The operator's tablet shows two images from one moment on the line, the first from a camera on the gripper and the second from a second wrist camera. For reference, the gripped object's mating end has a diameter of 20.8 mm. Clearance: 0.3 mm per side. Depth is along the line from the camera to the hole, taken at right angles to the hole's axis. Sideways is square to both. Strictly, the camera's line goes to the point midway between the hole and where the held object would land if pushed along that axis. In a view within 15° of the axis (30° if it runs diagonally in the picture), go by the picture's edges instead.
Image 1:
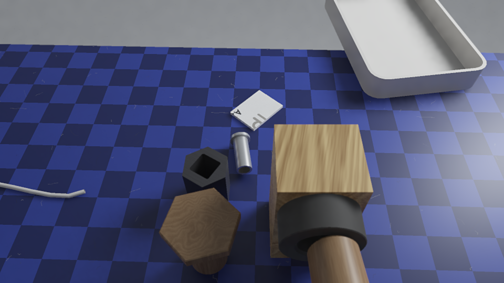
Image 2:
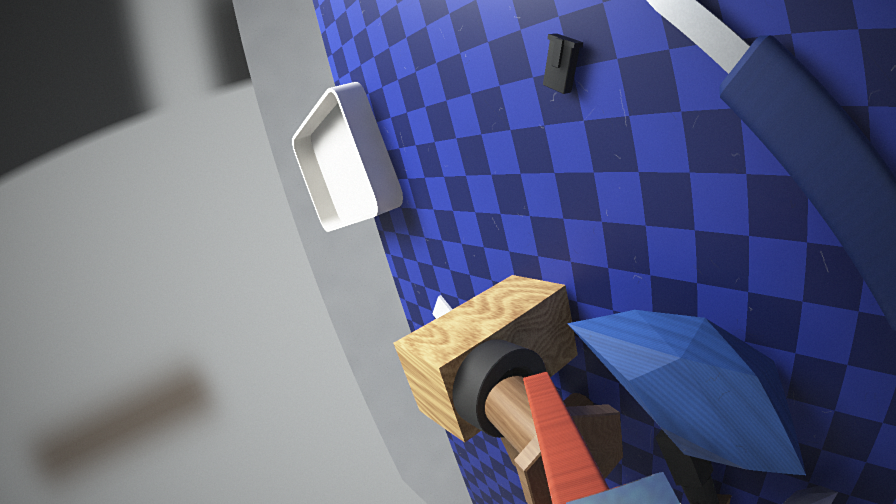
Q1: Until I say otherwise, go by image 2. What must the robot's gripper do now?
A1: Tilt the gripped object's rear end 11 deg toward the top of the picture and 9 deg away from the viewer, pivoting on its tip. Move the gripped object 2.6 mm toward the top of the picture and 5.5 mm away from the viewer. Then push it straight in.
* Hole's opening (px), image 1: (322, 246)
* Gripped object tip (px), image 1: (332, 248)
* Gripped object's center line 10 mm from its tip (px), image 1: (336, 270)
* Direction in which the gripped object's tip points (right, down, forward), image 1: [-0.02, -0.62, 0.78]
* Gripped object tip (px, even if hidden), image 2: (507, 399)
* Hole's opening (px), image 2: (514, 394)
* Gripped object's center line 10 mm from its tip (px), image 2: (521, 411)
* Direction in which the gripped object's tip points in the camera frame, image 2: [-0.35, -0.16, 0.92]
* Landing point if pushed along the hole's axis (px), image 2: (502, 396)
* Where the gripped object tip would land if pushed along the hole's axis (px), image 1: (331, 241)
